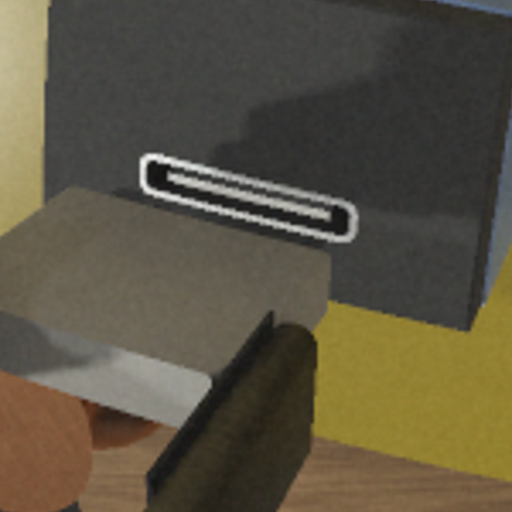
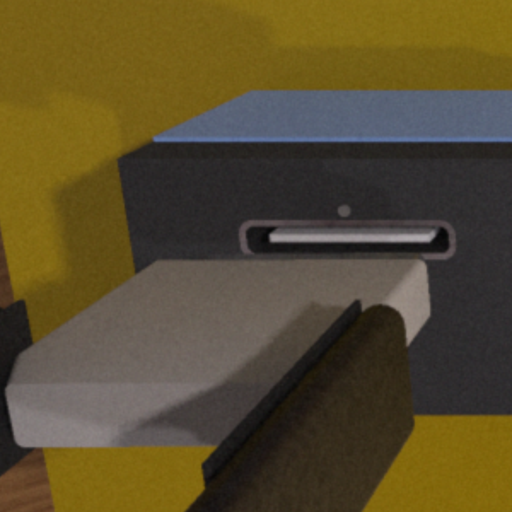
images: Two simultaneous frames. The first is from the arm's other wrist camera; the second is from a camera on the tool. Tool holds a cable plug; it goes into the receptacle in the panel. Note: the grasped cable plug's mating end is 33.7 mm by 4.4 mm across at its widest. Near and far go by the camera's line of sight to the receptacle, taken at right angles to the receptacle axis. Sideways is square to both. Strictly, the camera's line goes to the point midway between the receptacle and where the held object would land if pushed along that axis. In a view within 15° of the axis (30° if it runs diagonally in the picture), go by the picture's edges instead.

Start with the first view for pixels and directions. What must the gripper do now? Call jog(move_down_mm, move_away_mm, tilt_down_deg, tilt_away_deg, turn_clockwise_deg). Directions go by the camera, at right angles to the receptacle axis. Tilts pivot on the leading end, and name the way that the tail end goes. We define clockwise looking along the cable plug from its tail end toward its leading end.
jog(-0.1, 0.0, 0, 0, 0)
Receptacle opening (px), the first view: x=244, y=198
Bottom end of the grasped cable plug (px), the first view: x=218, y=225
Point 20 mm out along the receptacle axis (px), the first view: x=192, y=249
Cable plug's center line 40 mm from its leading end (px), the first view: x=88, y=353
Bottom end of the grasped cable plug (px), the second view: x=319, y=265
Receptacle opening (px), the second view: x=347, y=239
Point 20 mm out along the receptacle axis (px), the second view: x=292, y=290
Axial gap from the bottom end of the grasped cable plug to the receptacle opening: 10.9 mm
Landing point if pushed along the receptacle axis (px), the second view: x=347, y=239
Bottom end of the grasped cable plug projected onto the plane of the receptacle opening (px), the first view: x=245, y=198
